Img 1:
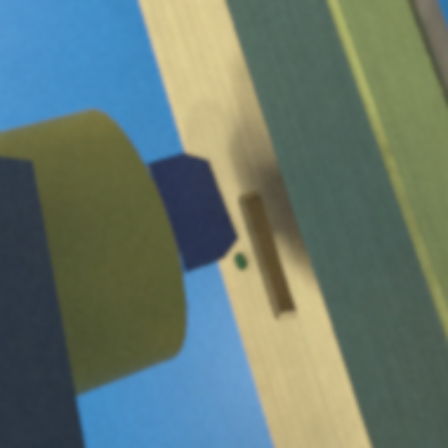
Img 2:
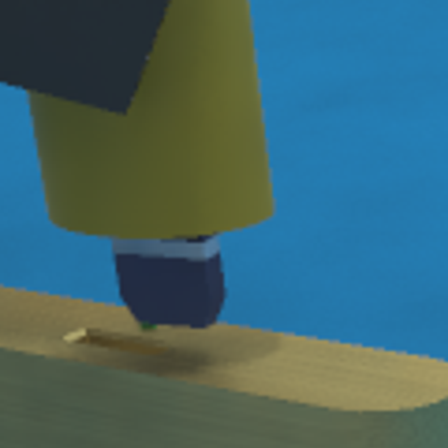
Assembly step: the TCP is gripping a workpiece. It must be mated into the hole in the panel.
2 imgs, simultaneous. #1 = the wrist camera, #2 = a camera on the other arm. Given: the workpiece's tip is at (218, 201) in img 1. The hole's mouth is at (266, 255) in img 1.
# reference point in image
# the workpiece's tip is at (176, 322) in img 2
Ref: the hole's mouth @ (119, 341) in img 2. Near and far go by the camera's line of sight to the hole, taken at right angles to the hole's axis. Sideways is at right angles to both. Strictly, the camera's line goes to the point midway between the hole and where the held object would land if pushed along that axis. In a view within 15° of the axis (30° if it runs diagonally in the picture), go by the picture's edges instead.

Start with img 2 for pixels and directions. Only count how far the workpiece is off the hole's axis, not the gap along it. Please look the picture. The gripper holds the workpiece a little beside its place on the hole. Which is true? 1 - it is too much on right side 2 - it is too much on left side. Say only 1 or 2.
1
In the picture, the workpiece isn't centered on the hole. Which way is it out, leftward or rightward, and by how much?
Rightward, 6.5 mm
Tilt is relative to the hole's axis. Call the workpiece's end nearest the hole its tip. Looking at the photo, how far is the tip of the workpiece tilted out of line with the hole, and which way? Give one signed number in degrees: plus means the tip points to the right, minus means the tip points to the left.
2.7°
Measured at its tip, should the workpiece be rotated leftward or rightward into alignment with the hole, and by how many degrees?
Leftward, 2.7°
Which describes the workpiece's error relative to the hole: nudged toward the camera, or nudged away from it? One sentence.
It's nudged toward the camera.
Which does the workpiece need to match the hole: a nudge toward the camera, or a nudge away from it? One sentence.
It needs a nudge away from the camera.
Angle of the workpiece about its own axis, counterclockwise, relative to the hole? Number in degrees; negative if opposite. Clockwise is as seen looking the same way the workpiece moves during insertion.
4.3
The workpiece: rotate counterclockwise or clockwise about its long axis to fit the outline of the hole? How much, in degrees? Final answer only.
clockwise, 4.3°
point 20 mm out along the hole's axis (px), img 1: (105, 304)
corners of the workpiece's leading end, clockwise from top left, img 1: (199, 165), (209, 159), (239, 238), (228, 243)
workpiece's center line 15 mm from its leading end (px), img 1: (104, 237)
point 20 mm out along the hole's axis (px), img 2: (99, 161)
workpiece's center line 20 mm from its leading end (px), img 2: (149, 140)
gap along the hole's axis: 2.5 mm
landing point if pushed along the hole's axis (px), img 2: (178, 344)
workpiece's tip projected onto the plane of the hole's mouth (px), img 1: (237, 196)
